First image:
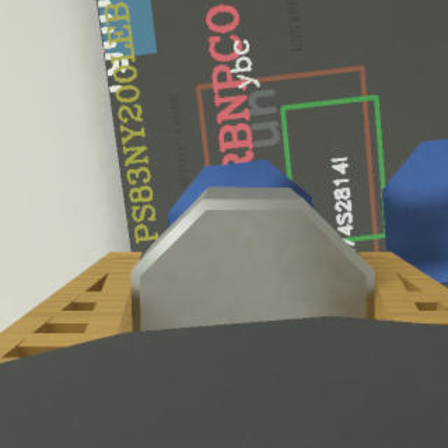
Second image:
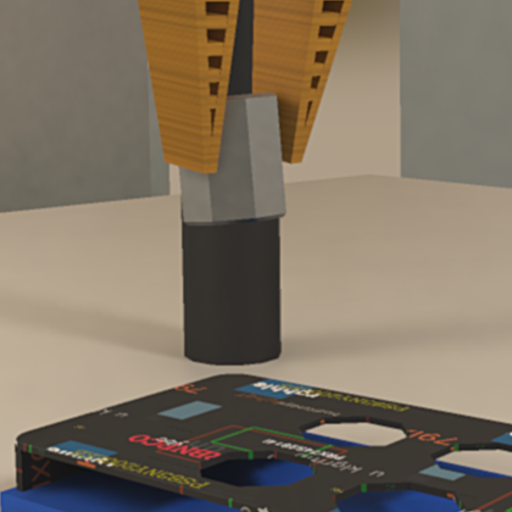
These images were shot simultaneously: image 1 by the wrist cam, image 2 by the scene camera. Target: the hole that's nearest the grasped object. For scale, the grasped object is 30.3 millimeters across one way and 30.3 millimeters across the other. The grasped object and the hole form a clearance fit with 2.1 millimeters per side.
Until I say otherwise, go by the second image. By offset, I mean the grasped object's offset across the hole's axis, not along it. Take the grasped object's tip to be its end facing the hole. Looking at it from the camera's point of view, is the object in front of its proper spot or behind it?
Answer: behind
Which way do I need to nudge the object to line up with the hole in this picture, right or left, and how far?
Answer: Right, 5 mm
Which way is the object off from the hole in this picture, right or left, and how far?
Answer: Left, 5 mm
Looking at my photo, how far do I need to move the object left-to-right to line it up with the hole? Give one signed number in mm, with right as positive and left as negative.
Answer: +5 mm
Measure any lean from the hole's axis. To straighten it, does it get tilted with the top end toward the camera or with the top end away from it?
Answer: Top toward
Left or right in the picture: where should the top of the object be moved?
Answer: Right
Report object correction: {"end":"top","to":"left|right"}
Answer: {"end":"top","to":"right"}
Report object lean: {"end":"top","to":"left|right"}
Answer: {"end":"top","to":"left"}
